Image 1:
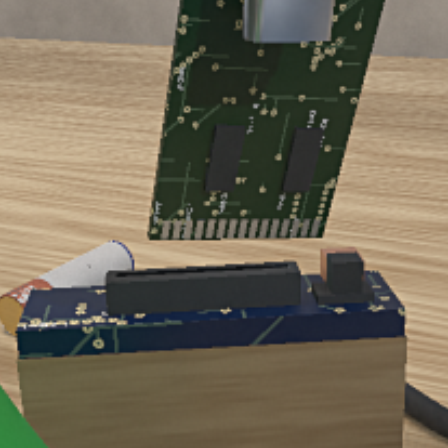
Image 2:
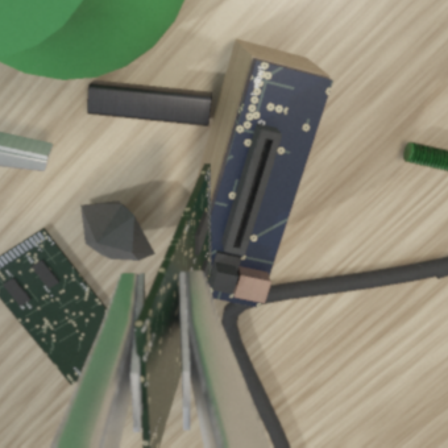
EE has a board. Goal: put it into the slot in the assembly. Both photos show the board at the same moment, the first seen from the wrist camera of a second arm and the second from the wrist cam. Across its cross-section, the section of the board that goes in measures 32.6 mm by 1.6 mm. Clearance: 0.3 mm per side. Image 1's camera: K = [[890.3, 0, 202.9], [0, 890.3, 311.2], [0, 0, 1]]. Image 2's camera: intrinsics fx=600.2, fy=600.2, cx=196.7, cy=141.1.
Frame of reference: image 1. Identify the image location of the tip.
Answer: [237, 237]
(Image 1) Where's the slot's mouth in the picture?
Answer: [202, 270]
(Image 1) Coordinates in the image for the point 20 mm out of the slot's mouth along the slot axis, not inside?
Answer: [197, 167]
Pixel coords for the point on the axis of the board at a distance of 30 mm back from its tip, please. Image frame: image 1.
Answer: [271, 72]
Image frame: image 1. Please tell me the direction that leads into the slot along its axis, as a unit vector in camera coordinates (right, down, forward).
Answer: [0.04, 0.93, 0.37]
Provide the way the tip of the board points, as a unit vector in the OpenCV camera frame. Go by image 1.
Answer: [-0.16, 0.82, 0.54]
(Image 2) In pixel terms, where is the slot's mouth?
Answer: [252, 194]
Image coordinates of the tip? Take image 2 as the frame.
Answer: [208, 219]
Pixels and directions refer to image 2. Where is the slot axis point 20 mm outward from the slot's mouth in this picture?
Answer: [264, 224]
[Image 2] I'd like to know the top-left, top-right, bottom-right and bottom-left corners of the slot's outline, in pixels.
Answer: [265, 138], [273, 139], [240, 248], [232, 247]
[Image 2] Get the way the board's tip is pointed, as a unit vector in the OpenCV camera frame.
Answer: [0.19, -0.39, 0.90]
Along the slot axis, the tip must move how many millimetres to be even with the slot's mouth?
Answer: 9.8 mm
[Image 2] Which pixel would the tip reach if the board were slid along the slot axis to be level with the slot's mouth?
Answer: [205, 205]
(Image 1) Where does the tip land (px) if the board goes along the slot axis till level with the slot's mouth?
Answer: [238, 290]
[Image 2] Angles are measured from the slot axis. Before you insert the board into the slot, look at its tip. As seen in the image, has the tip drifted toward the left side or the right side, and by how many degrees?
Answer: The right side, 16 degrees
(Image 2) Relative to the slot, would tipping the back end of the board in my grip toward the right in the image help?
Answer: Yes
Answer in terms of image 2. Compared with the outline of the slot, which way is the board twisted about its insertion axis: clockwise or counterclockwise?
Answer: It's twisted counterclockwise.
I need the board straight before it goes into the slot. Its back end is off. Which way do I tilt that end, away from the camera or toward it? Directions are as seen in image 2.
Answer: Toward the camera.
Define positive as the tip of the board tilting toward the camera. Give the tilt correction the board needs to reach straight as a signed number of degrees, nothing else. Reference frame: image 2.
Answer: -3
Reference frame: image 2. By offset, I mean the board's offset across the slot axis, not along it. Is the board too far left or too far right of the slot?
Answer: left
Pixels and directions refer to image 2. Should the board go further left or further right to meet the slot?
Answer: right
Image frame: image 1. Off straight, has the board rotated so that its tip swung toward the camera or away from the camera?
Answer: Away from the camera
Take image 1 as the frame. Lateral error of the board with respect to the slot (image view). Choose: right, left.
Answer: Right
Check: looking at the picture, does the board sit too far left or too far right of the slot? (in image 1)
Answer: Too far right
